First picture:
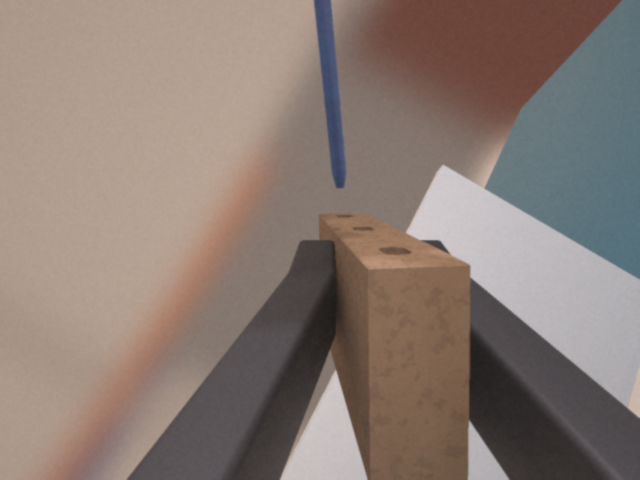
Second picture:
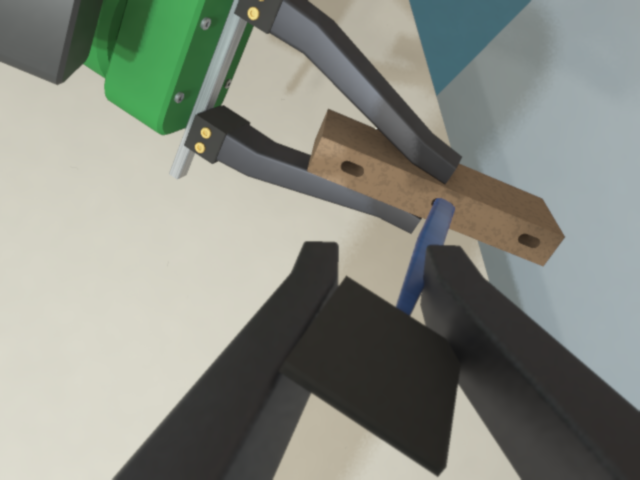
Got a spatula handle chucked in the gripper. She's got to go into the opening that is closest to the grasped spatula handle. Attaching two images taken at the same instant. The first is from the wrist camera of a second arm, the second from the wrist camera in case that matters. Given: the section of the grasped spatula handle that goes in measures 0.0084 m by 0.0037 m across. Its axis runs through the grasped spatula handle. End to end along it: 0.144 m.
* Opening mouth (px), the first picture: [362, 228]
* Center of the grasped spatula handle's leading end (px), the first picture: [340, 185]
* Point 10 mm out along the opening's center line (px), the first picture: [362, 189]
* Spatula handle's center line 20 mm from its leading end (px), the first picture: [332, 103]
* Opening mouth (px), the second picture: [442, 205]
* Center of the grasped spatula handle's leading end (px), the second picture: [445, 203]
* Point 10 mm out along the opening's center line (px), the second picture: [445, 217]
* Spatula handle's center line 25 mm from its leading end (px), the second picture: [439, 220]
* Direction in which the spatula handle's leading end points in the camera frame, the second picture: [0.30, -0.30, 0.91]
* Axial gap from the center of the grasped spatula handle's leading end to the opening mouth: 11 mm
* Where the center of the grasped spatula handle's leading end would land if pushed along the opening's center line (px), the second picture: [442, 190]
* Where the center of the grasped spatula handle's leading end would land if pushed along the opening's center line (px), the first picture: [340, 230]

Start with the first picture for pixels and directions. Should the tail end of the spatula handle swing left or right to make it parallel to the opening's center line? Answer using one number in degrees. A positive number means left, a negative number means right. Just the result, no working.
-4

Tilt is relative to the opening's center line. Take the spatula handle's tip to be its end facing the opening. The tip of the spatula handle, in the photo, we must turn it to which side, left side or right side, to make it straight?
left

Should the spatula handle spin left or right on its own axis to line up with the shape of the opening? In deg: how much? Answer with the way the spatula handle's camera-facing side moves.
4° right

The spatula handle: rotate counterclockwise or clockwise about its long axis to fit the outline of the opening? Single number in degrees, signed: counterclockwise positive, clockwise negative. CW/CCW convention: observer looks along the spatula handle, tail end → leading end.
4

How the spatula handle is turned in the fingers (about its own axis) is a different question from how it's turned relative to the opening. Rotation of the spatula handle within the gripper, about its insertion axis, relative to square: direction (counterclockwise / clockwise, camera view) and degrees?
clockwise, 27°

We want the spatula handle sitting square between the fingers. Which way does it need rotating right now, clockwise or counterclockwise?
It needs rotating counterclockwise, by 27°.

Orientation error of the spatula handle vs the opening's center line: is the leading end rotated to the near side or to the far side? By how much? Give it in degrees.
17° to the far side

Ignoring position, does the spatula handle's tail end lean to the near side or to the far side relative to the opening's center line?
Near side

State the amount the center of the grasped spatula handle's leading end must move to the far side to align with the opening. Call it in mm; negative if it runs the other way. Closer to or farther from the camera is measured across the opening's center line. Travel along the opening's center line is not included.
4

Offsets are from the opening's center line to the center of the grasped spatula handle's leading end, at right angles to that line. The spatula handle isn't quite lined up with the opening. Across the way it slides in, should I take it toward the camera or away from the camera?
away
